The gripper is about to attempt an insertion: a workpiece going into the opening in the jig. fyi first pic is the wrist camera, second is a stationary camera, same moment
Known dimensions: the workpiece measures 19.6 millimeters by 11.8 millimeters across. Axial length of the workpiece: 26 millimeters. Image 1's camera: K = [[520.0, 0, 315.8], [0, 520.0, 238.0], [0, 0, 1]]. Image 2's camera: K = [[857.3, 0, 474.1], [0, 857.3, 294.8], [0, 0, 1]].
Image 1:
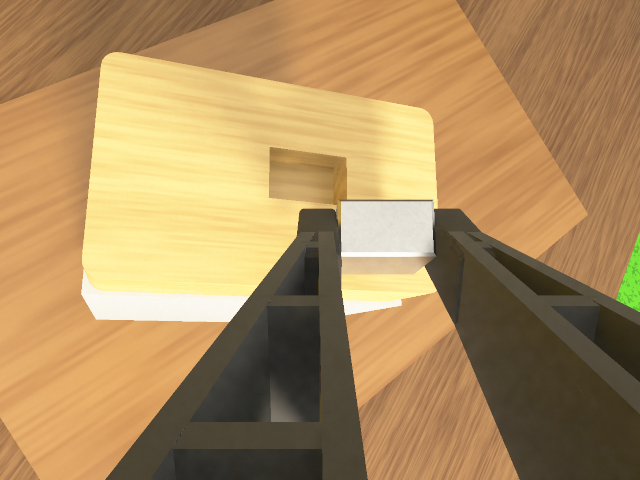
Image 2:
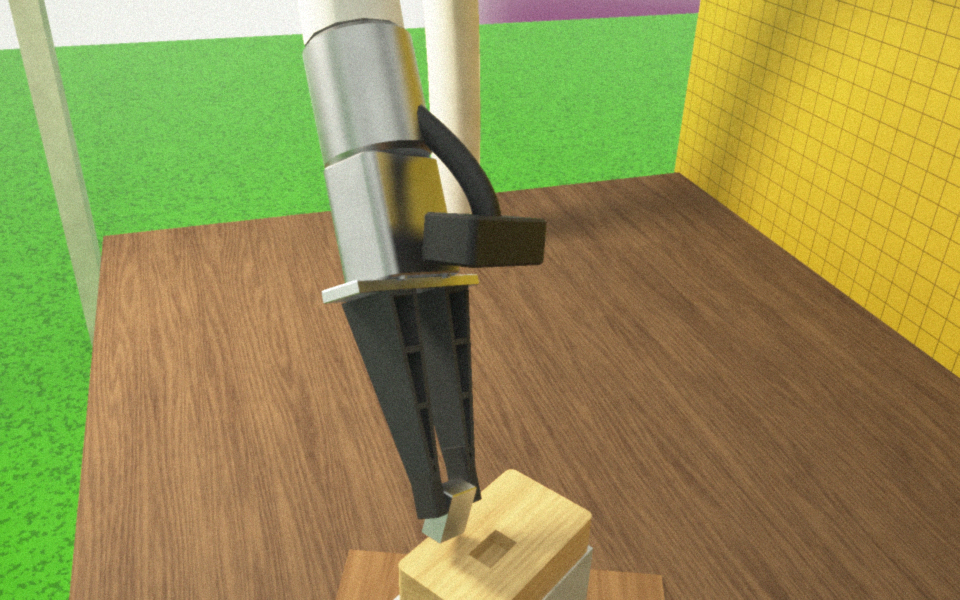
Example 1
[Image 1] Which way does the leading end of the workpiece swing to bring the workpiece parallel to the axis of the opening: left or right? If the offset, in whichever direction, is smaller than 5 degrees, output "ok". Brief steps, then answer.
Leading end at (373, 251)
20 mm back along its center line: (383, 233)
If it were straight, that would be at (415, 234)
The difference has a component of 29.2 px left
At about 4.16 px/mm, that's 29.2 / 4.16 = 7.0 mm
Its back end leans asin(7.0 / 20) = 20° that way, so its leading end points right
Answer: left
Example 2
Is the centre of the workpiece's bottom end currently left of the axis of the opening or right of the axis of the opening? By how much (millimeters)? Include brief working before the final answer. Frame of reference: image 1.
Leading end at (373, 251), opening at (309, 176)
Gap along the axis ≈ 7.7 mm
Pushed straight in, it lands at (359, 256)
Its miss has a component of 50.3 px right
Scale that way ≈ 3.54 px/mm
Offset = 50.3 / 3.54 = 14.2 mm
Answer: right, 14.2 mm
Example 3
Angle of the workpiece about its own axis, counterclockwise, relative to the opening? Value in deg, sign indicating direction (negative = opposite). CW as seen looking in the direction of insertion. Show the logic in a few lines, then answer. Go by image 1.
Across its leading end, its midline runs from (336, 251) to (409, 251)
Matched to the opening, that would run from (336, 251) to (409, 251)
So it's rolled about 0°
Answer: 0
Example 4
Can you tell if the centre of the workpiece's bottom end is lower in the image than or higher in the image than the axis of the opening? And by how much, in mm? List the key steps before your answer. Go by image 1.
Leading end at (373, 251), opening at (309, 176)
Gap along the axis ≈ 7.7 mm
Pushed straight in, it lands at (359, 256)
Its miss has a component of 74.8 px down in the image
Scale that way ≈ 3.69 px/mm
Offset = 74.8 / 3.69 = 20.3 mm
Answer: lower, 20.3 mm
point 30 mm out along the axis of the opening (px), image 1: (357, 132)
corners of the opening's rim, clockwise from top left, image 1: (269, 146), (346, 157), (347, 206), (268, 197)
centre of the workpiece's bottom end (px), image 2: (443, 533)
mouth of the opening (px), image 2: (493, 548)
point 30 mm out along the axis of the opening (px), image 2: (495, 503)
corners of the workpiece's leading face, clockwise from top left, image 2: (423, 533), (446, 523), (462, 533), (439, 544)
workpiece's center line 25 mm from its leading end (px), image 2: (455, 487)
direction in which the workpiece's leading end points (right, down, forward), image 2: [-0.24, 0.94, 0.24]
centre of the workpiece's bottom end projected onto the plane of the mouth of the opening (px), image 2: (442, 544)
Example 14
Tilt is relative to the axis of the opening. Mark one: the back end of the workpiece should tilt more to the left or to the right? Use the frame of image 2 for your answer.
left
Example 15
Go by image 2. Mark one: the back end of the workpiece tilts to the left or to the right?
right
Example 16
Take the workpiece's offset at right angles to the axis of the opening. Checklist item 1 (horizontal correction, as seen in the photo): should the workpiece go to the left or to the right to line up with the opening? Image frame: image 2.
Right
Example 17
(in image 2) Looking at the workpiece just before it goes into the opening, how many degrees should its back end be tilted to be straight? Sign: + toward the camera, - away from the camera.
+17°
